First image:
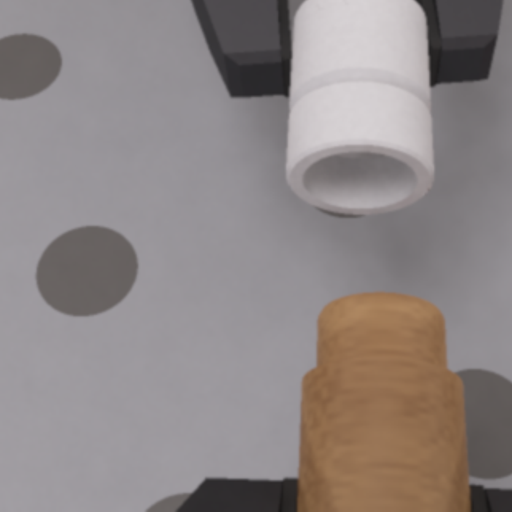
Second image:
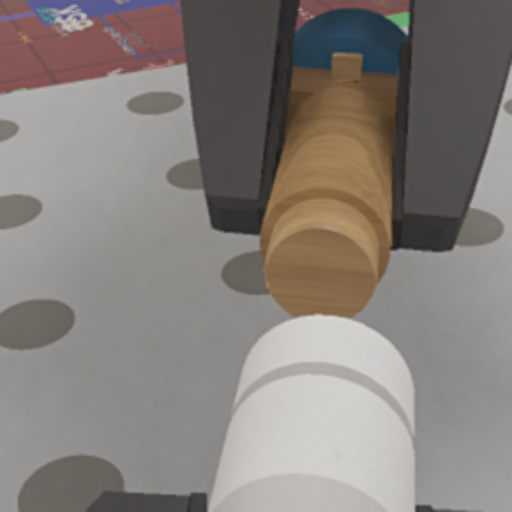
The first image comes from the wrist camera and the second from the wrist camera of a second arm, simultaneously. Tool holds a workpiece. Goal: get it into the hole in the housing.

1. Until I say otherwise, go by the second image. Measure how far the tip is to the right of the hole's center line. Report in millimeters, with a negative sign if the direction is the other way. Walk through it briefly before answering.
Tip at [319, 277], hole at [326, 388]
Gap along the axis ≈ 16.8 mm
Pushed straight in, it lands at [306, 365]
Its miss has a component of 23.4 px left
Scale that way ≈ 10.41 px/mm
Offset = 23.4 / 10.41 = 2.2 mm
=> -2.2
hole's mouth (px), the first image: [359, 181]
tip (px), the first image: [380, 316]
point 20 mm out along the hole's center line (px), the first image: [359, 355]
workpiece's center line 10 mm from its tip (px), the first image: [382, 417]
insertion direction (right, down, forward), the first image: [0.05, -0.82, 0.58]
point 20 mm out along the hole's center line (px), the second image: [339, 283]
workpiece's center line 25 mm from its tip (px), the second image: [334, 182]
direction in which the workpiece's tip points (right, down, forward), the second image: [-0.15, 0.29, -0.94]
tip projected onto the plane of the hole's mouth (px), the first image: [379, 171]
